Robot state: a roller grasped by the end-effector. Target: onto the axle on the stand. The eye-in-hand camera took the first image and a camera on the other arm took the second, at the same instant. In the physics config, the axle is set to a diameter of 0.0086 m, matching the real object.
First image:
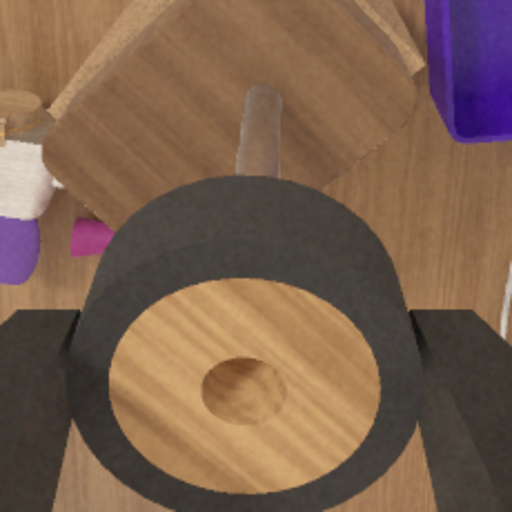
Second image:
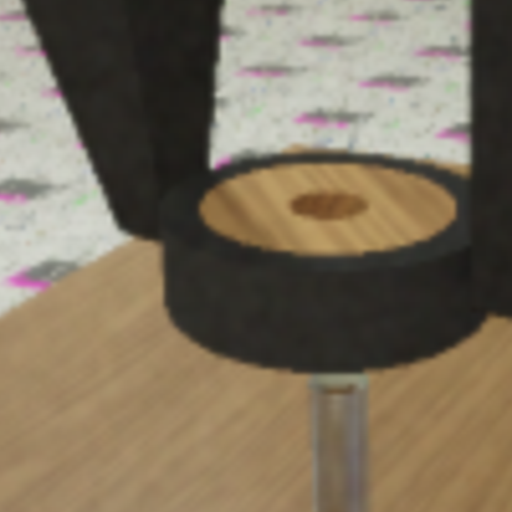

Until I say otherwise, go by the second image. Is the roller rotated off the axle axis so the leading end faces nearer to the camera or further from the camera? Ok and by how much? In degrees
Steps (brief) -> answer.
If it were straight, the roller would be seen about 67° from end-on
It's seen about 66° from end-on
Its tail end leans 67 - 66 = 1° nearer to the camera, so its leading end points further from the camera
So: 1° further
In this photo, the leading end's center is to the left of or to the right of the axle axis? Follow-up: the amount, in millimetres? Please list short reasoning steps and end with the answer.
Leading end at (329, 302), axle at (338, 375)
Gap along the axis ≈ 11.8 mm
Pushed straight on, it lands at (331, 379)
Its miss has a component of 7.0 px to the left
Scale that way ≈ 7.06 px/mm
Offset = 7.0 / 7.06 = 1.0 mm
So: 1.0 mm left
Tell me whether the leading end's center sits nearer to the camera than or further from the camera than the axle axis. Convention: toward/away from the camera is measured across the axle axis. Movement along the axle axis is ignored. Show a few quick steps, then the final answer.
The second image: leading end at (329, 302), axle at (338, 375)
The first image: leading end at (246, 307), axle at (252, 245)
Let g be the gap along the axis, d the offset away from the second image's camera, and s the offset to the right in the second image
s ≈ -1.0 mm
In the second image it looks 10.1 mm out along the axis: 0.9 g + 0.43 d = 10.1
In the first image it looks 8.3 mm out along the axis: 0.6 g - 0.69 d - 0.4 s = 8.3
Solving: g = 11.8 mm, d = -1.2 mm
So: nearer
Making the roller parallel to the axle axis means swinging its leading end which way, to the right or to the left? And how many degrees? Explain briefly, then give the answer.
Leading end at (329, 302)
10 mm back along its center line: (328, 233)
If it were straight, that would be at (326, 232)
The difference has a component of 2.0 px to the right
At about 7.5 px/mm, that's 2.0 / 7.5 = 0.3 mm
Its tail end leans asin(0.3 / 10) = 2° that way, so its leading end points to the left
So: 2° right
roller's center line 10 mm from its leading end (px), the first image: (244, 365)
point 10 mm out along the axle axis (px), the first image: (249, 290)
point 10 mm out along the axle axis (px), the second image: (336, 310)
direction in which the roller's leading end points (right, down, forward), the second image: [-0.01, 0.86, 0.51]
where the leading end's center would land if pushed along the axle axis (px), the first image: (250, 253)
